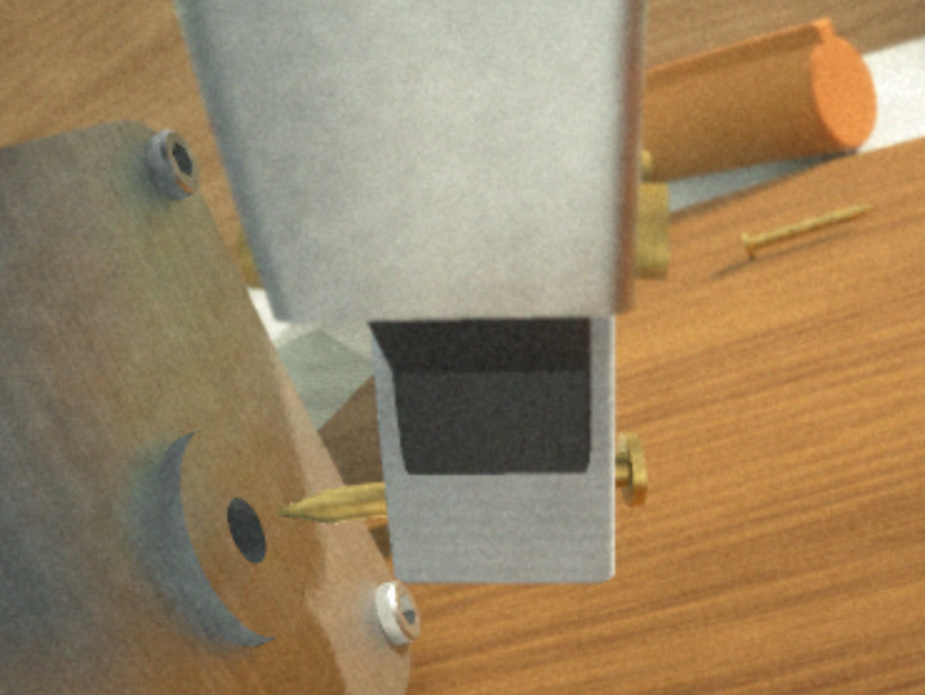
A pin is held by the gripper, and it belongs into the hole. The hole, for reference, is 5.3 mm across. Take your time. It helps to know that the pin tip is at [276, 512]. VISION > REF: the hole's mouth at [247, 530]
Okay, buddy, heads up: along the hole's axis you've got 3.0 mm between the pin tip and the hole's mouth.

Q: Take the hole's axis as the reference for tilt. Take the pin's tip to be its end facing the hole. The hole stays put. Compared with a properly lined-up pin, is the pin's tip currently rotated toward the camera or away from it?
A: The tip is rotated 18° toward the camera.
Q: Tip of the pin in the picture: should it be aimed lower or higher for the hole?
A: lower
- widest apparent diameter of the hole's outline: 69 px
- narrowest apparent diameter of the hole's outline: 32 px
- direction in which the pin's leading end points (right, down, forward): [-0.97, 0.12, -0.20]
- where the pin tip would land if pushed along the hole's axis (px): [244, 525]
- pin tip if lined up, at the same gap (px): [279, 517]
